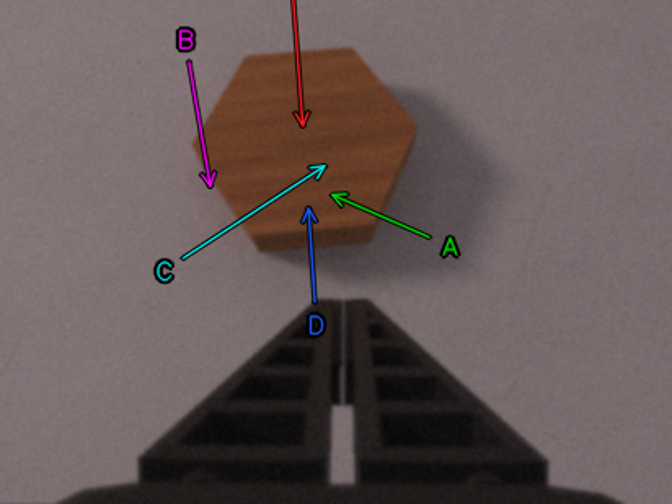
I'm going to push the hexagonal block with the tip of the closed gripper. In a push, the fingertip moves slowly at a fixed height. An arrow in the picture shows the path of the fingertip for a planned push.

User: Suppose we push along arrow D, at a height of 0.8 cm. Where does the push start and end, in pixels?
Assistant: From (314, 302) to (308, 208)

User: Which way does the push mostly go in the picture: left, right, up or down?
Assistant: up

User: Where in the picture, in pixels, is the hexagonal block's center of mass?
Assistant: (306, 147)

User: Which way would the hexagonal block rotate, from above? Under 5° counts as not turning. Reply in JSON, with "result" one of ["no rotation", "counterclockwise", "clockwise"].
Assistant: {"result": "no rotation"}
